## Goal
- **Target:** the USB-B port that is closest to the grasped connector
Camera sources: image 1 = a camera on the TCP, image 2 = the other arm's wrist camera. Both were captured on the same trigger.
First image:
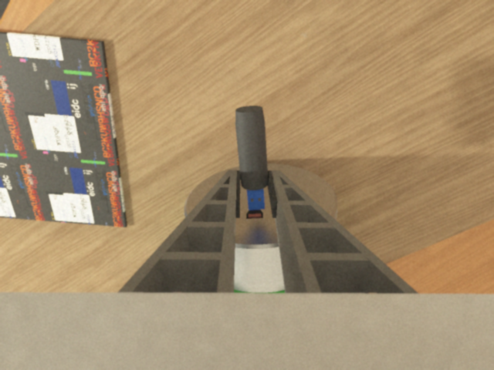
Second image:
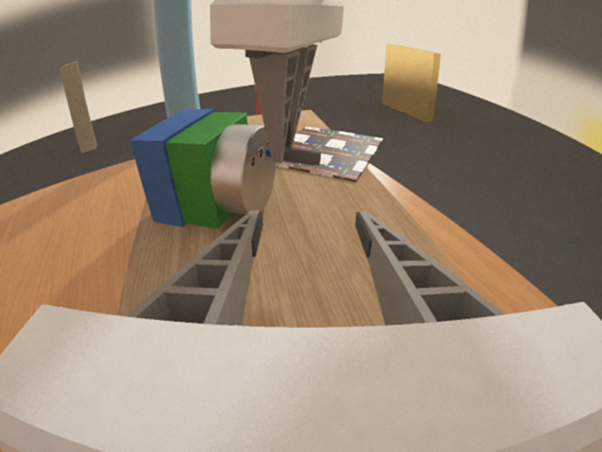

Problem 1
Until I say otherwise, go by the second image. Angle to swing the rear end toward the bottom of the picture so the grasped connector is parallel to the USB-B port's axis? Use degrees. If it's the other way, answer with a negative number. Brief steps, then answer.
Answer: Tip at (267, 151)
30 mm back along its center line: (299, 155)
If it were straight, that would be at (299, 154)
The difference has a component of 1.5 px toward the bottom of the picture
At about 1.14 px/mm, that's 1.5 / 1.14 = 1.3 mm
Its rear end leans asin(1.3 / 30) = 2° that way, so its tip points toward the top of the picture
=> -2

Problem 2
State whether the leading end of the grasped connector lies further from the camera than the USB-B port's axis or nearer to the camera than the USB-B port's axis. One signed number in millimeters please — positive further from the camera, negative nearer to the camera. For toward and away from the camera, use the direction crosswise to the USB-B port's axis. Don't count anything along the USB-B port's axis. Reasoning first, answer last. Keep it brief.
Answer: The second image: tip at (267, 151), USB-B port at (260, 153)
The first image: tip at (256, 206), USB-B port at (254, 214)
Let g be the gap along the axis, d the offset away from the second image's camera, and s the offset downward in the second image
s ≈ -2.2 mm
In the second image it looks 5.4 mm out along the axis: 0.93 g + 0.37 d = 5.4
In the first image it looks 1.1 mm across the axis (right is positive): -0.89 d + 0.46 s = 1.1
Solving: g = 6.8 mm, d = -2.4 mm
=> -2.4

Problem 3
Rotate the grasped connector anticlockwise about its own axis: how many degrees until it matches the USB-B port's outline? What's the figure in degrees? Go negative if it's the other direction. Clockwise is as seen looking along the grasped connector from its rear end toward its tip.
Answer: -2

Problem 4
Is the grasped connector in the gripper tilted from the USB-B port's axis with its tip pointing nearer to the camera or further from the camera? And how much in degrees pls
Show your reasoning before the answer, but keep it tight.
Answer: If it were straight, the grasped connector would be seen about 69° from end-on
It's seen about 71° from end-on
Its rear end leans 71 - 69 = 2° further from the camera, so its tip points nearer to the camera
=> 2 degrees nearer

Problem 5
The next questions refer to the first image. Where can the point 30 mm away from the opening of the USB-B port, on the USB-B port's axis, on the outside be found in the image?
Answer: (250, 161)

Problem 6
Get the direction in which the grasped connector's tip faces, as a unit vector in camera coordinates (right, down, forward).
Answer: [0.08, 0.89, 0.46]

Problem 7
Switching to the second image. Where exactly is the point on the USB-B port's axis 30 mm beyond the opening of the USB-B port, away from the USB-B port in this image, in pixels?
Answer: (292, 156)

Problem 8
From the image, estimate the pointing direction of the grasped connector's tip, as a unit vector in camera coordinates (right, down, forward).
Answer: [-0.96, -0.19, 0.19]

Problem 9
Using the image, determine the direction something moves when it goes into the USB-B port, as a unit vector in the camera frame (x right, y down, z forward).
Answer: [-0.96, -0.15, 0.22]

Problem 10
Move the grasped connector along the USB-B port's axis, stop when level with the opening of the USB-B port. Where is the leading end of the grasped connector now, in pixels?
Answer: (260, 150)

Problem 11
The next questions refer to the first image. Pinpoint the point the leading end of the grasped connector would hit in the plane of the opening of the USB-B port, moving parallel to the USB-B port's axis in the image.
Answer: (257, 217)
